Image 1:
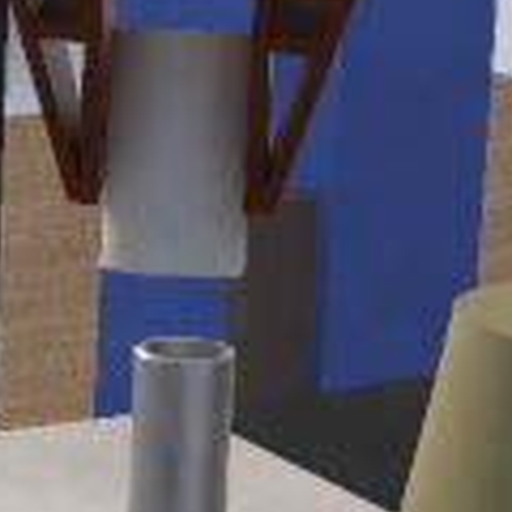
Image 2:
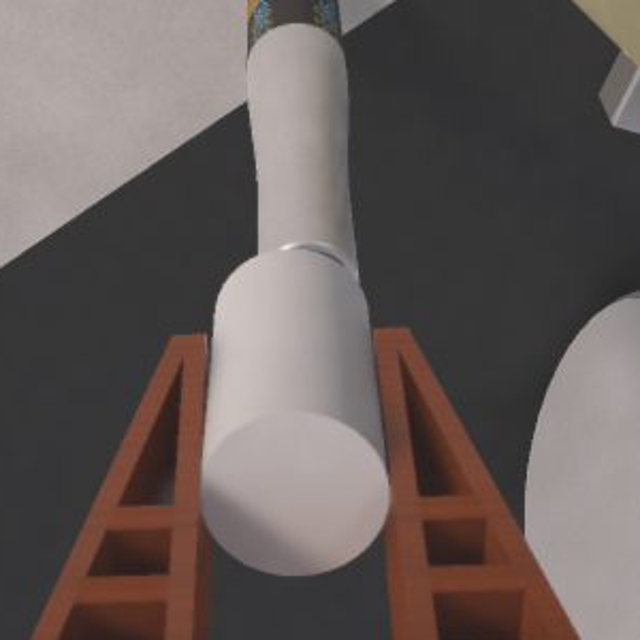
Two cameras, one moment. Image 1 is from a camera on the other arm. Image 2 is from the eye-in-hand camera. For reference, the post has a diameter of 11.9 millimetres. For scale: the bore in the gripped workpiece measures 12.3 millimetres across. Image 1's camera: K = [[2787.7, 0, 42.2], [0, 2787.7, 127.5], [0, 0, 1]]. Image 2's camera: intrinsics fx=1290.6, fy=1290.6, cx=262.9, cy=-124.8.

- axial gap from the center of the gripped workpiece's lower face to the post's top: 8.7 mm
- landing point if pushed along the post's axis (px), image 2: [289, 264]
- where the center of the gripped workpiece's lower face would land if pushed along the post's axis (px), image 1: [168, 341]
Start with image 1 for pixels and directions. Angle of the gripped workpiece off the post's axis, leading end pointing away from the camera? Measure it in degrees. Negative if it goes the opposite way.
-10
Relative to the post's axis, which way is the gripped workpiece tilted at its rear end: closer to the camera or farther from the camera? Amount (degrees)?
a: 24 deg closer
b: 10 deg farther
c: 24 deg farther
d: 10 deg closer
b
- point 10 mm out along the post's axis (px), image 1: [189, 267]
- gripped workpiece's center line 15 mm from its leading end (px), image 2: [292, 400]
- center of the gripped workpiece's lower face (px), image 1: [171, 271]
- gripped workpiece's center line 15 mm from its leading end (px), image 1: [177, 145]
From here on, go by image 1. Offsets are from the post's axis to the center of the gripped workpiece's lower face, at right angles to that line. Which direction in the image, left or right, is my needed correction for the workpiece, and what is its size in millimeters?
Right, 2.1 mm
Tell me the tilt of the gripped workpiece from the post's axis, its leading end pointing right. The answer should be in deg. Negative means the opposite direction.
0
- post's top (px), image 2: [308, 283]
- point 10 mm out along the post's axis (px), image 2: [312, 344]
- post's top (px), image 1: [185, 349]
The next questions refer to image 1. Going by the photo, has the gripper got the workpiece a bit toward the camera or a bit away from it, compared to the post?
A bit away from the camera, 3.0 mm.
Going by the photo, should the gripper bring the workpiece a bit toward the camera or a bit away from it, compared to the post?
A bit toward the camera, 3.0 mm.
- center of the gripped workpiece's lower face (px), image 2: [291, 316]
